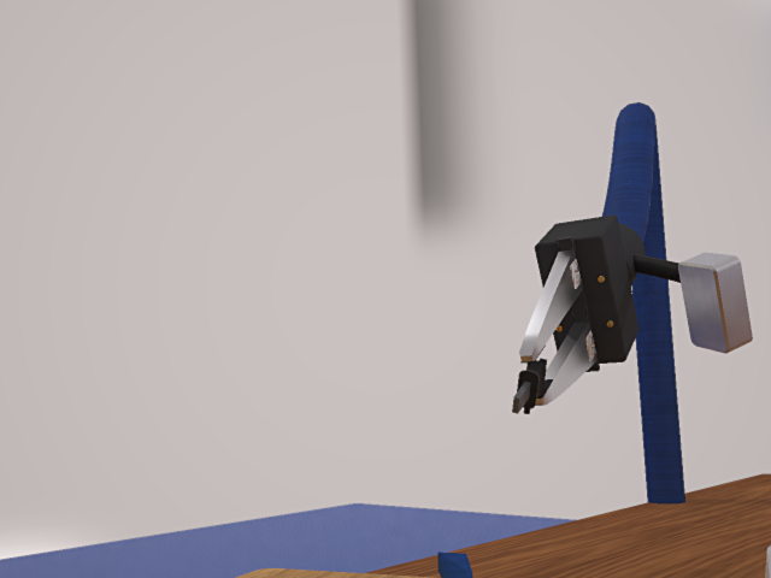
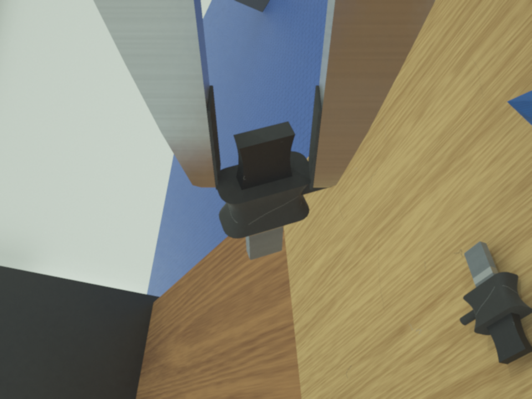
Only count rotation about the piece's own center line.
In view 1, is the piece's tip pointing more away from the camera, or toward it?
Toward
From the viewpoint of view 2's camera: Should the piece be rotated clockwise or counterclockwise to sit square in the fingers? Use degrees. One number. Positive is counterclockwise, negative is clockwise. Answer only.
-19
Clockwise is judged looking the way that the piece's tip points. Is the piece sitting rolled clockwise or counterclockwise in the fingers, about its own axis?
Counterclockwise
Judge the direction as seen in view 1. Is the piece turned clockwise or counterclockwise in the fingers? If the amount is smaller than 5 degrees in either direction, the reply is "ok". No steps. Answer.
Clockwise
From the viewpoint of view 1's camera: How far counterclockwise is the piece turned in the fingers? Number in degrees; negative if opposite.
-19
